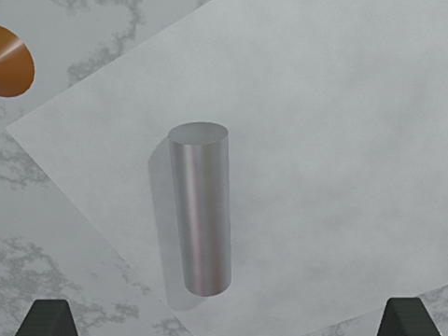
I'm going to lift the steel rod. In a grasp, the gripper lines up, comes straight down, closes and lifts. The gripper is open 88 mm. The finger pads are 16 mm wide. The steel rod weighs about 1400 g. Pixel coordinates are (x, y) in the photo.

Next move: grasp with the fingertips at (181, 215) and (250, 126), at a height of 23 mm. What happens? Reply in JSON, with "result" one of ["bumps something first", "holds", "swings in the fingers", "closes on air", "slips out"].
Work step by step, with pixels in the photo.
Way in: a finger hits the steel rod at (189, 233).
Answer: {"result": "bumps something first"}
